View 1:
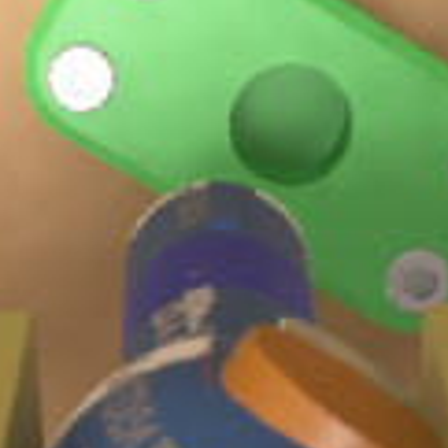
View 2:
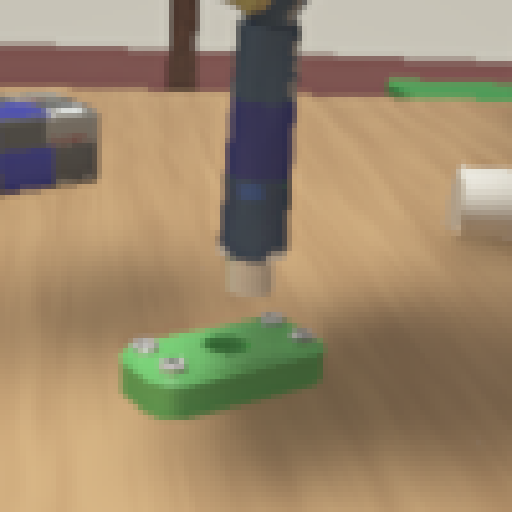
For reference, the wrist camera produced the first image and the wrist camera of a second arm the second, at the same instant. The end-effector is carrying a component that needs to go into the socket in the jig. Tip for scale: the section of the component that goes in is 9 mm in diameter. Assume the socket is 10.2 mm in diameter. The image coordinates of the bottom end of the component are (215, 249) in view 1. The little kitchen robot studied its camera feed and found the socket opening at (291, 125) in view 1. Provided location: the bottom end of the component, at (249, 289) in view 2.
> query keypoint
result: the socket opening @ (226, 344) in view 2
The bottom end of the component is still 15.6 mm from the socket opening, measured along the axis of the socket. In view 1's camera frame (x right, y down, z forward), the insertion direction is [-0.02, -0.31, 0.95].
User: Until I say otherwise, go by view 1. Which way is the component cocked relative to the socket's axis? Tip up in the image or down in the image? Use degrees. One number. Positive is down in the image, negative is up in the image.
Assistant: 0

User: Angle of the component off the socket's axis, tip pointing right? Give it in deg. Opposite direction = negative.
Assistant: 0

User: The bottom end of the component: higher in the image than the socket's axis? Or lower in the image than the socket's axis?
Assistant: Lower
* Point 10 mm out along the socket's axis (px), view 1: (296, 146)
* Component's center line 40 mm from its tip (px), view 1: (223, 400)
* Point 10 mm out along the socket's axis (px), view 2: (228, 300)
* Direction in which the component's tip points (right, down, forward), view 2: [-0.05, 0.87, 0.50]
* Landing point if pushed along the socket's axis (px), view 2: (244, 362)
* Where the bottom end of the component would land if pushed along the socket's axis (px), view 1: (213, 208)
